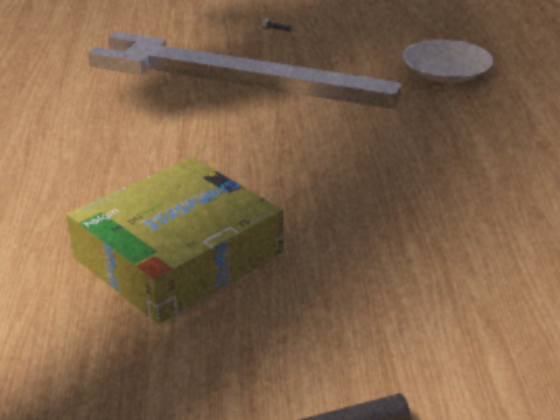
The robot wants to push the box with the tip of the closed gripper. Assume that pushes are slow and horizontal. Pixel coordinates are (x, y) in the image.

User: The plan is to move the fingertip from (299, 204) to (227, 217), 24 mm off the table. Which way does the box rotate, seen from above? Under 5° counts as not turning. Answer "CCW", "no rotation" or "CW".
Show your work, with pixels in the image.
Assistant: In the image, it goes mostly left.
The center of mass is at (176, 234). Projected to the push's height, it's at (175, 226).
The push's line passes through the center of mass.
Pushing left, through the center of mass, slides it with almost no turn.
Answer: no rotation
